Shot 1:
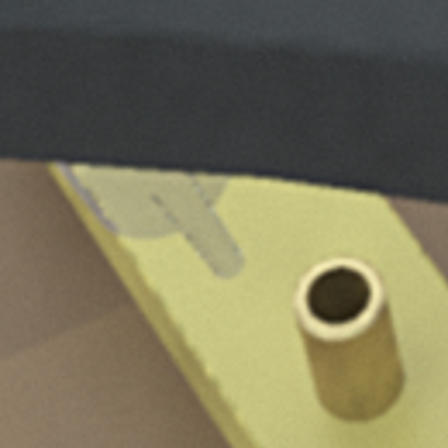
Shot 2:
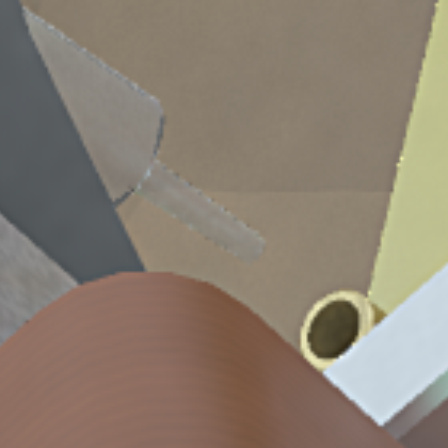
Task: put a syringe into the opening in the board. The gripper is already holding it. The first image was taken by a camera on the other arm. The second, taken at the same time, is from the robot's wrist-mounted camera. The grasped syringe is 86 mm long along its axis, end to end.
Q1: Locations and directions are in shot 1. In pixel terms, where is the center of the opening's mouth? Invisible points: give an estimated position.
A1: (338, 295)

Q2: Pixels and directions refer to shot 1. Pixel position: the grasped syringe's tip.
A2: (228, 263)

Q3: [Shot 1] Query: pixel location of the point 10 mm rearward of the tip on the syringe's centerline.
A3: (192, 214)

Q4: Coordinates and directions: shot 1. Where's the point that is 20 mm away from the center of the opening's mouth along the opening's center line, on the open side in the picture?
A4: (310, 181)

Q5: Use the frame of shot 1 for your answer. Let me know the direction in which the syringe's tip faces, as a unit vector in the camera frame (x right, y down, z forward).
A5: [0.22, 0.61, 0.76]

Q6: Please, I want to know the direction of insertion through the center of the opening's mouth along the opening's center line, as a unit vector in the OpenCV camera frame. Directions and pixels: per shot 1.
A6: [0.05, 0.68, 0.73]

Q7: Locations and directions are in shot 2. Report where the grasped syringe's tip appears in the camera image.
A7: (254, 249)

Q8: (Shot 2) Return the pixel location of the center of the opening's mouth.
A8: (333, 329)

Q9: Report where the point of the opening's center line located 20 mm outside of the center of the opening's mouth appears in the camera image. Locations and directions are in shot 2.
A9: (206, 235)

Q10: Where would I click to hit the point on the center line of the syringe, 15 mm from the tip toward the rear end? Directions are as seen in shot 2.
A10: (144, 175)

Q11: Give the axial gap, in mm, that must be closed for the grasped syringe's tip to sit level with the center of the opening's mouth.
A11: 5.6 mm

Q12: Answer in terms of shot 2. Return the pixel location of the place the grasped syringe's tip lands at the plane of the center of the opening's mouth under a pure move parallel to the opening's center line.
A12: (287, 274)

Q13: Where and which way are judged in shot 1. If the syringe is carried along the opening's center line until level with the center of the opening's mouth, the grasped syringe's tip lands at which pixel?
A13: (237, 294)

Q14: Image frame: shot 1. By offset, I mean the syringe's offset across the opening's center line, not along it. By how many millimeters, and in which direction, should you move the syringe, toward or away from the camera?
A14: 3.3 mm toward the camera

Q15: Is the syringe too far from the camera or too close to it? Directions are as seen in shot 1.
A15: Too far from the camera, by 3.3 mm.

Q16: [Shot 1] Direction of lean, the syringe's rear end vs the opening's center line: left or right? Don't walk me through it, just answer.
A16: Left
